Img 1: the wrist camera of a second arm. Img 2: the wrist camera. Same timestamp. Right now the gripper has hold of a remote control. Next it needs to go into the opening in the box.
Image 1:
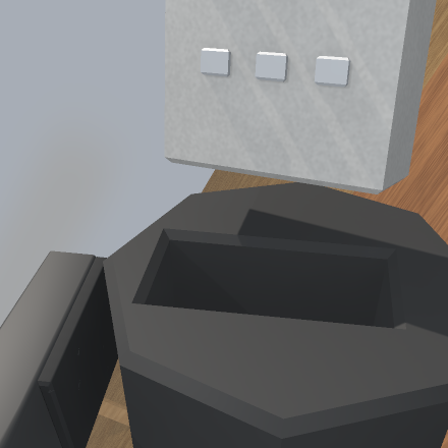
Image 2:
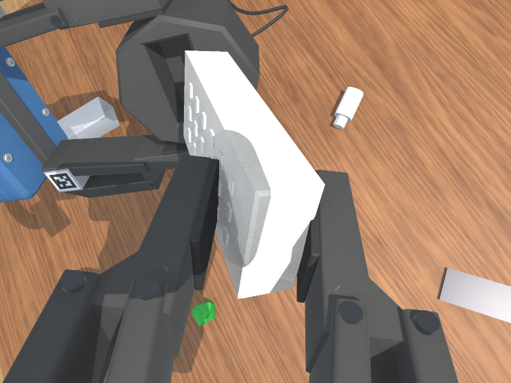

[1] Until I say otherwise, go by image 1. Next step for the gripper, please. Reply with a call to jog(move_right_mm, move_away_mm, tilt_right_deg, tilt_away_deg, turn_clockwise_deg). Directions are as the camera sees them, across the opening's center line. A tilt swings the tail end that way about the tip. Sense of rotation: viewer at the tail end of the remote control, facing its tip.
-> jog(-1.0, -12.1, -1, -18, -21)
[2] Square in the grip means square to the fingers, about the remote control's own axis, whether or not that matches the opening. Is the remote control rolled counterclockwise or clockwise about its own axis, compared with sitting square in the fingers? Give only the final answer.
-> clockwise
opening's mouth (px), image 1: (273, 274)
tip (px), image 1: (286, 171)
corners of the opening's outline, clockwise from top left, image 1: (169, 233), (388, 252), (396, 322), (143, 298)
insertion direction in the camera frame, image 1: [-0.04, 0.77, 0.64]
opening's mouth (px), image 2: (181, 84)
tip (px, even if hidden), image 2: (203, 95)
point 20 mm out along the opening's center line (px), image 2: (175, 107)
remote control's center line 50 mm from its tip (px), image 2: (234, 157)
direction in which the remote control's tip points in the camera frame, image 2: [-0.31, -0.62, 0.72]
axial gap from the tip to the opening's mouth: 13.7 mm
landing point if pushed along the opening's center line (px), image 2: (206, 80)
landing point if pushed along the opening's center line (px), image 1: (281, 236)
